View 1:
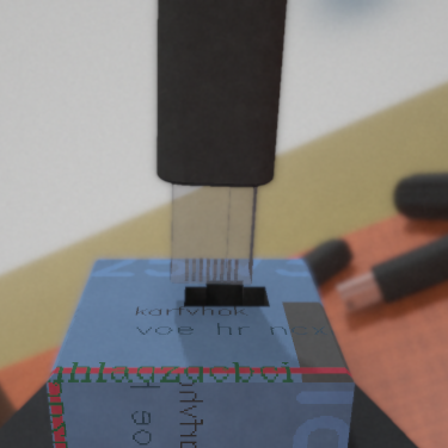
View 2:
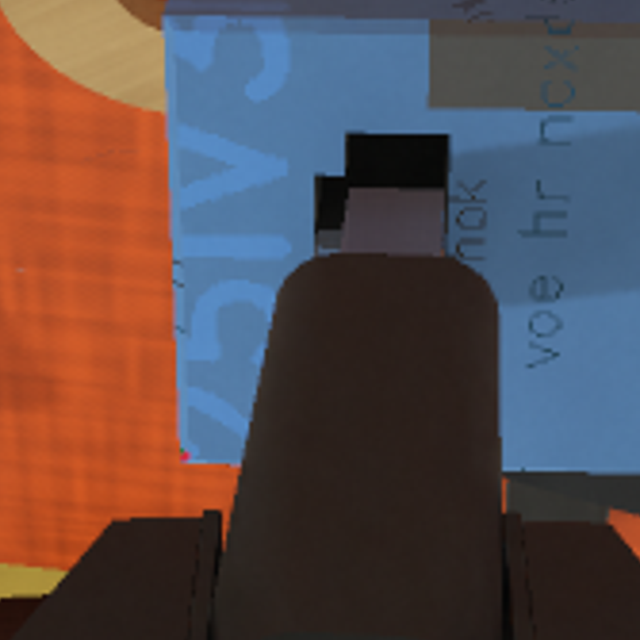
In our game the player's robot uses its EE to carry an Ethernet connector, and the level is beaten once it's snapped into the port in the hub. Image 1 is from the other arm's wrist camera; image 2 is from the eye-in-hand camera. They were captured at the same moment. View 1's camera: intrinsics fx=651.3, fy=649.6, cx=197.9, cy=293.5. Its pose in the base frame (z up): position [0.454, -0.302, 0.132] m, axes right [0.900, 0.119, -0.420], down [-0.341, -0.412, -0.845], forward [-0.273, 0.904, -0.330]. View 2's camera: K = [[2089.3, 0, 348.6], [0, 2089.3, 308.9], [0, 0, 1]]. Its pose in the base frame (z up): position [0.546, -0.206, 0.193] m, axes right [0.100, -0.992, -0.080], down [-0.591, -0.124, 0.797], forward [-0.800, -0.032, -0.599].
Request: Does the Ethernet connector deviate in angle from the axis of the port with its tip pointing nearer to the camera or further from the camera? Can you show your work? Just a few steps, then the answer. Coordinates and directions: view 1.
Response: If it were straight, the Ethernet connector would be seen about 67° from end-on
It's seen about 69° from end-on
Its back end leans 69 - 67 = 2° further from the camera, so its tip points nearer to the camera
So: nearer
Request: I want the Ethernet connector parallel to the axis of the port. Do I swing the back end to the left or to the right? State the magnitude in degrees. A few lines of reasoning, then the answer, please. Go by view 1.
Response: Tip at (210, 276)
30 mm back along its center line: (219, 60)
If it were straight, that would be at (212, 61)
The difference has a component of 6.8 px to the right
At about 7.77 px/mm, that's 6.8 / 7.77 = 0.9 mm
Its back end leans asin(0.9 / 30) = 2° that way, so its tip points to the left
So: left, 2°
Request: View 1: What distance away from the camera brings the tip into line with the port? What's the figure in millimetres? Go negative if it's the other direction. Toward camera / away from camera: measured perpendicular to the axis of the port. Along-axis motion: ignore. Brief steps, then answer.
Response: View 1: tip at (210, 276), port at (226, 296)
View 2: tip at (395, 262), port at (396, 213)
Let g be the gap along the axis, d the offset away from view 1's camera, and s the offset to the right in view 1
s ≈ -2.3 mm
In view 1 it looks 2.9 mm out along the axis: 0.91 g + 0.42 d + 0.01 s = 2.9
In view 2 it looks 0.0 mm across the axis (right is positive): -1.0 d + 0.03 s = 0.0
Solving: g = 3.2 mm, d = -0.1 mm
So: 0.1
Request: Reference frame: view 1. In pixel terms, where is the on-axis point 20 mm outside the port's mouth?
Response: (228, 163)
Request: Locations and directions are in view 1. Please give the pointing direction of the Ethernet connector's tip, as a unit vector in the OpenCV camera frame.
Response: [-0.03, 0.92, 0.39]
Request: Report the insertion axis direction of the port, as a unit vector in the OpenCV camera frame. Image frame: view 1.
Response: [0.00, 0.91, 0.41]
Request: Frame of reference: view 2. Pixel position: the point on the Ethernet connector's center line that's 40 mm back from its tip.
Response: (365, 579)
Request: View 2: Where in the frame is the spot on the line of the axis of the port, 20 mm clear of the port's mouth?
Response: (393, 350)
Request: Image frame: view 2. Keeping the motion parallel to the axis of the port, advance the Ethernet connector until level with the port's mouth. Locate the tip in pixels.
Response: (396, 242)
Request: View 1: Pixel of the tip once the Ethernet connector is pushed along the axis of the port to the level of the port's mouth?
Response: (210, 296)
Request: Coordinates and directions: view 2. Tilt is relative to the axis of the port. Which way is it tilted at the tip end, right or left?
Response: right
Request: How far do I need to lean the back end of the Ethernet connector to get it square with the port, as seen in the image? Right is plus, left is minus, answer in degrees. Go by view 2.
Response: 2°
